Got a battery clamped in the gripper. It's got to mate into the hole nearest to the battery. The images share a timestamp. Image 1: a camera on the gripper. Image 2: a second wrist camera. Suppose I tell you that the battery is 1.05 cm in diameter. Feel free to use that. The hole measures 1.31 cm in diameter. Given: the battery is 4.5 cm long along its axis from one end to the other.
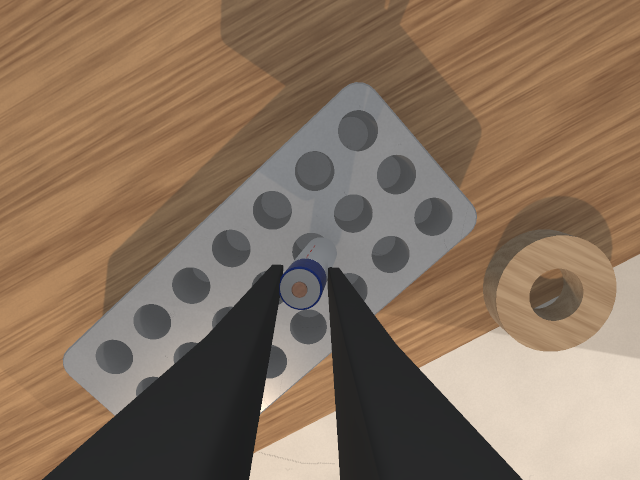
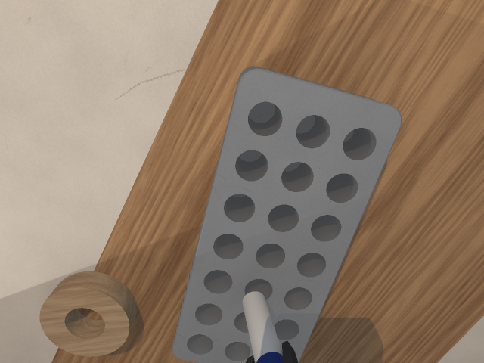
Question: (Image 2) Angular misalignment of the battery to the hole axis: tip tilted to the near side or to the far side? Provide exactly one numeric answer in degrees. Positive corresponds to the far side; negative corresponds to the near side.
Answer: 2
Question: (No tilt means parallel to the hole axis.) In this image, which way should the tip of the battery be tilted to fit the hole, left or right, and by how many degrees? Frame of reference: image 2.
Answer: Right, 8 degrees
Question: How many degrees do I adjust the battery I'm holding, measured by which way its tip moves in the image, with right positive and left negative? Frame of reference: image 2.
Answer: 8°
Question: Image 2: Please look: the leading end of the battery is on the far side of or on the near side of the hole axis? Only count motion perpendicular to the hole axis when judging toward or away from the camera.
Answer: Far side
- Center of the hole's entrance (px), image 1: (311, 251)
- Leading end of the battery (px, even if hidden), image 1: (321, 252)
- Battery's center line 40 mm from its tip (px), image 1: (302, 284)
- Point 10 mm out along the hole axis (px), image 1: (311, 258)
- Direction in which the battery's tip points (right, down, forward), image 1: [0.11, -0.15, 0.98]
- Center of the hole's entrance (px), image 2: (258, 290)
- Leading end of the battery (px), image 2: (253, 300)
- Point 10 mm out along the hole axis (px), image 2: (260, 306)
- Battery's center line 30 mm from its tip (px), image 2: (267, 353)
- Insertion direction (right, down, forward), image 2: [-0.02, -0.35, 0.94]
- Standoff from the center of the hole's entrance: 4.1 mm
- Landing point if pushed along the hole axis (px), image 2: (253, 294)
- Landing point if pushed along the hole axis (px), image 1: (320, 250)
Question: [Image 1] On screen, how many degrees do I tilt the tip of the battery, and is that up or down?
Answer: 2°, up
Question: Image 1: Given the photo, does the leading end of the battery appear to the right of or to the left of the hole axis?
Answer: Right
